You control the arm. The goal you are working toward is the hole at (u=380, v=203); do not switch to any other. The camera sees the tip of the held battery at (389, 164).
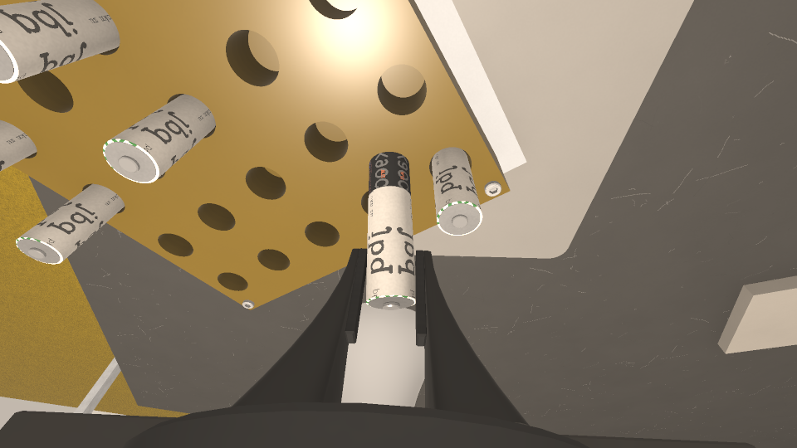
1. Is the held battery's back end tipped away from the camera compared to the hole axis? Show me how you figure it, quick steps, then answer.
If it were straight, the held battery would be seen about 31° from end-on
It's seen about 50° from end-on
Its back end leans 50 - 31 = 19° away from the camera, so its tip points toward the camera
So: Yes
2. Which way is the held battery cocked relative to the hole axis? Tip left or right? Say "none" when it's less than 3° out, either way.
Left
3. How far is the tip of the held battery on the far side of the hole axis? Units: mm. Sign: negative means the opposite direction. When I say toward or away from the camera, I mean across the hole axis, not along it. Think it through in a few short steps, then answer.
Tip at (389, 164), hole at (380, 203)
Gap along the axis ≈ 9.4 mm
Pushed straight in, it lands at (390, 151)
Its miss has a component of 52.8 px toward the camera
Scale that way ≈ 2.07 px/mm
Offset = 52.8 / 2.07 = 25.5 mm
So: -25.5
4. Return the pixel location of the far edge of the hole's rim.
(378, 218)
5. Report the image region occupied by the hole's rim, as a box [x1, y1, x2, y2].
[361, 188, 398, 218]
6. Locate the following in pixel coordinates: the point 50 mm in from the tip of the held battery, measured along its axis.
(391, 303)
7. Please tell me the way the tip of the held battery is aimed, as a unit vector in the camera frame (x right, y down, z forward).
[-0.03, -0.88, 0.48]
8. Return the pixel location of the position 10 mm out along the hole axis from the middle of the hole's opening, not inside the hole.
(378, 218)
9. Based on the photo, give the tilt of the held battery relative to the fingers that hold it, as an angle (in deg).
20°
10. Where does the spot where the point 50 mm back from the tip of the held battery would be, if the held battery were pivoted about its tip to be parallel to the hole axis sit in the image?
(377, 272)
